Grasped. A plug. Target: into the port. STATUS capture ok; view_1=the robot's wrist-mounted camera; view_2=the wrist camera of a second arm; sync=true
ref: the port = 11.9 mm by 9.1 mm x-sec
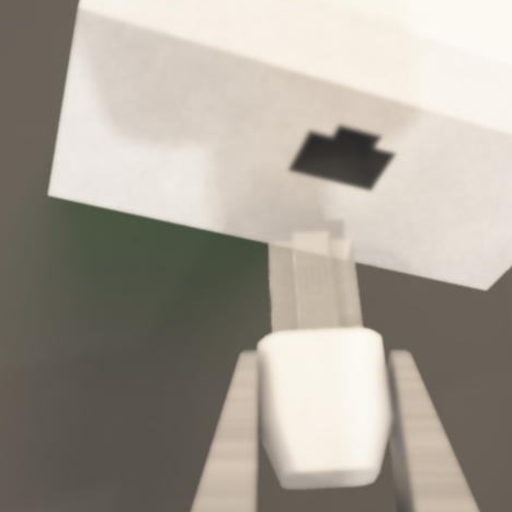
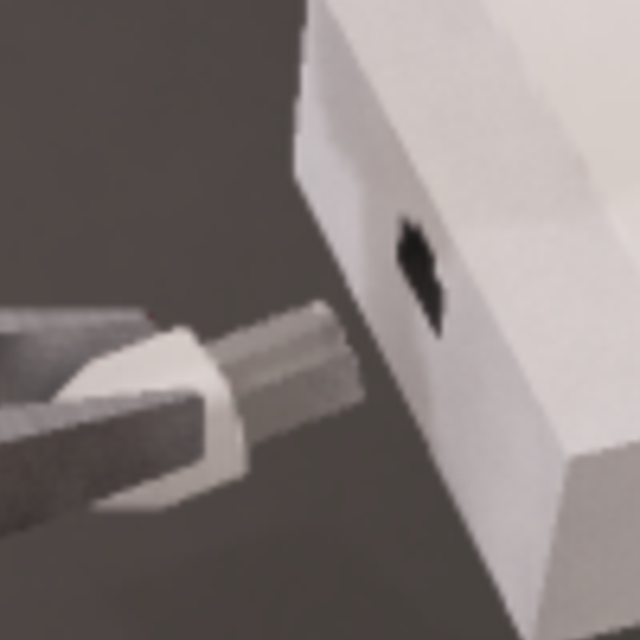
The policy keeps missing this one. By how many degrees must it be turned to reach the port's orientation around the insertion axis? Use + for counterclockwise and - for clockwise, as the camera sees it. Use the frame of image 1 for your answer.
-20°
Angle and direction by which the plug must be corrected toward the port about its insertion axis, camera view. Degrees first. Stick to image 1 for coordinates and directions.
20° clockwise
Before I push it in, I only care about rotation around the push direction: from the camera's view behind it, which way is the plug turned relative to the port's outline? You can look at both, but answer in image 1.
Counterclockwise
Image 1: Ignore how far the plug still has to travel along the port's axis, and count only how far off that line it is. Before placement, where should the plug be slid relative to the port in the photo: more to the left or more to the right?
It should be slid more to the right.
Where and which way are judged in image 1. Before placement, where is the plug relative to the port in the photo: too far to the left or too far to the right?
It's too far to the left.
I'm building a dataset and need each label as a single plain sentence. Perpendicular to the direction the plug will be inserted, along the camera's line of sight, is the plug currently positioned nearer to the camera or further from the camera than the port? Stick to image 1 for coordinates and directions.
It is positioned further from the camera.
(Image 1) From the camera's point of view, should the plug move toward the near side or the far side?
Toward the near side.
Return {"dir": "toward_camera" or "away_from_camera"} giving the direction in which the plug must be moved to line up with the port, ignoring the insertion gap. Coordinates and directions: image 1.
{"dir": "toward_camera"}
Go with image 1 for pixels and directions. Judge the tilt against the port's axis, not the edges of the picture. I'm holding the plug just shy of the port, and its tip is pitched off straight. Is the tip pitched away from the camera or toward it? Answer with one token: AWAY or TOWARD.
TOWARD
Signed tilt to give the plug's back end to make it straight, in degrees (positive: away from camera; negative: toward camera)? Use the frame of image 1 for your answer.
-8°
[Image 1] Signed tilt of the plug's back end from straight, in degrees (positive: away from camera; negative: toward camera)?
+8°
